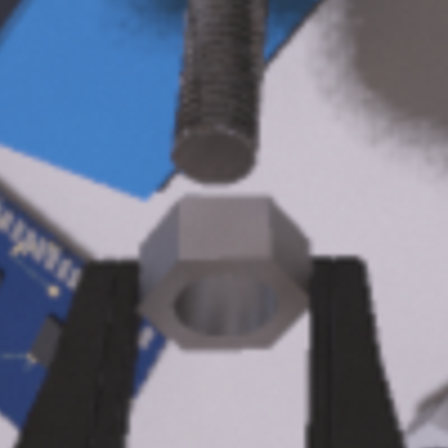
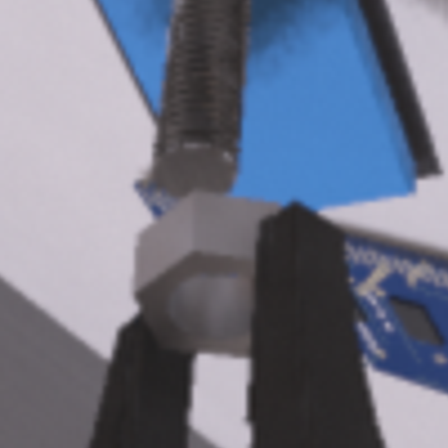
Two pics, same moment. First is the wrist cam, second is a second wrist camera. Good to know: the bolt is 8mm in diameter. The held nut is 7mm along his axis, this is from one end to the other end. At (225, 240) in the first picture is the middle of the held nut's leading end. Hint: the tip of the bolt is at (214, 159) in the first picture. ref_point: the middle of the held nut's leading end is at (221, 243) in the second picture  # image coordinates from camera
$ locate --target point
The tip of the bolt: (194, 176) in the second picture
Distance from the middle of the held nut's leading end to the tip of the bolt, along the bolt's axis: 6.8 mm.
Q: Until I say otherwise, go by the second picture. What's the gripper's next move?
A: Tilt the held nut's rear end 3 deg left and 3 deg away from the camera, pivoting on its leading end. Shift the held nut 3 mm left and 1 mm toward the camera. Then guide it straight on.
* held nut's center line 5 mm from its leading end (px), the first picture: (225, 288)
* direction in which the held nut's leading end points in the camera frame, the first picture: [-0.07, -0.67, 0.74]
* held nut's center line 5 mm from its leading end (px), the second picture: (220, 289)
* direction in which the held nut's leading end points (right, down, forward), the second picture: [-0.05, -0.63, 0.78]
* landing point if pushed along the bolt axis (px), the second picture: (226, 182)
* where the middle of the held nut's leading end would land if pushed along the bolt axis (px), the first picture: (230, 179)
